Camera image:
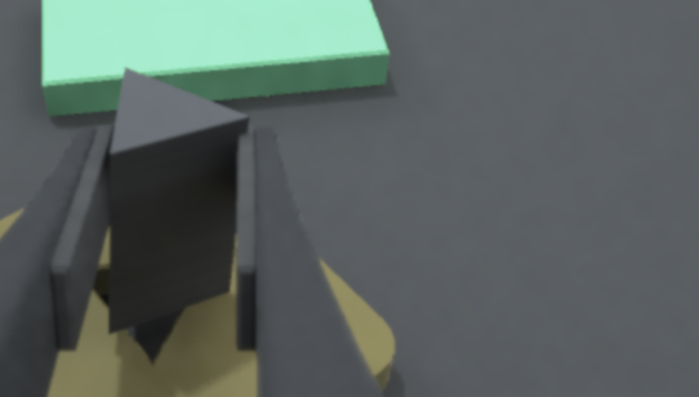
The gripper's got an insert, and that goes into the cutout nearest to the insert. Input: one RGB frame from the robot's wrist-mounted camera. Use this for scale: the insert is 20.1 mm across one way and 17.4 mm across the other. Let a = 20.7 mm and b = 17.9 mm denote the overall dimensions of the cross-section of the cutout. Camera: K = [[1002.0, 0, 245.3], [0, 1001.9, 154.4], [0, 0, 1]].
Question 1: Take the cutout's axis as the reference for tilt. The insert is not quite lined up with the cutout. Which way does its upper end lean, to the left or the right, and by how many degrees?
To the right, 6°
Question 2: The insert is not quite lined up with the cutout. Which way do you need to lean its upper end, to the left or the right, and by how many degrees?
To the left, 6°
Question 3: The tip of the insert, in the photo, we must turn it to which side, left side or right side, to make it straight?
right
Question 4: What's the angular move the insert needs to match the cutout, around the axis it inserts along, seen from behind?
38 degrees counterclockwise
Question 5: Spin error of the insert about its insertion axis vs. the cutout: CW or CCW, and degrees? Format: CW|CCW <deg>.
CW 38
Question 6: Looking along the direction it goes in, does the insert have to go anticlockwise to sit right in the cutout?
Yes
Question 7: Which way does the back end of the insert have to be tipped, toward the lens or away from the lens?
Toward the lens
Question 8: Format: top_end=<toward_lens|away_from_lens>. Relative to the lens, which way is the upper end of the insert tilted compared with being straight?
top_end=away_from_lens
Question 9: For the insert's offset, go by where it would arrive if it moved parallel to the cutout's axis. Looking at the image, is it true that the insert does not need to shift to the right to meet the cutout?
Yes
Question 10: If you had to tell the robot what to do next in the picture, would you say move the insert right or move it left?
I'd say move it left.
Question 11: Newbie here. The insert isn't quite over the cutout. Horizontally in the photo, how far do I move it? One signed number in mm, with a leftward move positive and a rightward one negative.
+1.1 mm
